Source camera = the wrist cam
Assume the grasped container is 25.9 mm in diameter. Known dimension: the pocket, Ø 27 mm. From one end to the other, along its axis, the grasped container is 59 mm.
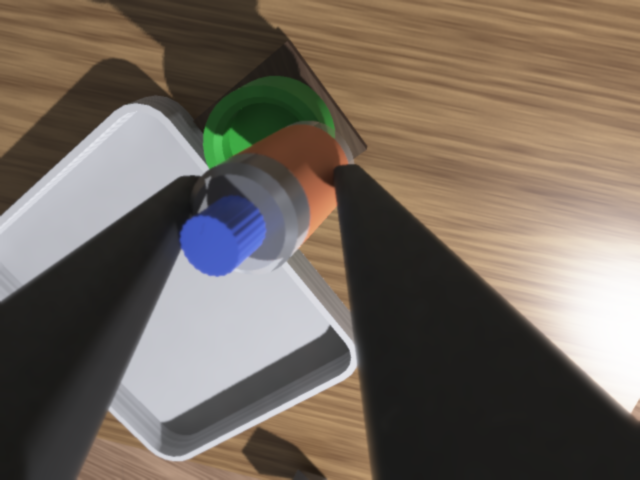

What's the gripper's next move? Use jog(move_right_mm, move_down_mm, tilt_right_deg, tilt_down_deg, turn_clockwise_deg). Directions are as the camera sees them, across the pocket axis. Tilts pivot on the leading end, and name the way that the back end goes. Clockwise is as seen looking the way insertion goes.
jog(-15.0, -2.9, 10, 0, 0)

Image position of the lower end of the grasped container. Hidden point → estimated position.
(313, 164)

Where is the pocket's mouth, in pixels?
(264, 150)

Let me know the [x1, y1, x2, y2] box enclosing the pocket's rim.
[220, 104, 309, 193]

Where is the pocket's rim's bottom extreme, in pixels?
(266, 193)

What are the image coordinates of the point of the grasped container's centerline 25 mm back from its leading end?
(279, 191)

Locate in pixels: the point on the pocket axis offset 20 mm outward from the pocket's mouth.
(245, 170)

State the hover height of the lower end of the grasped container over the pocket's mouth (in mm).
2.1

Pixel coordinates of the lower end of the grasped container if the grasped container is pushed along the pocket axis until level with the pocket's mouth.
(314, 162)
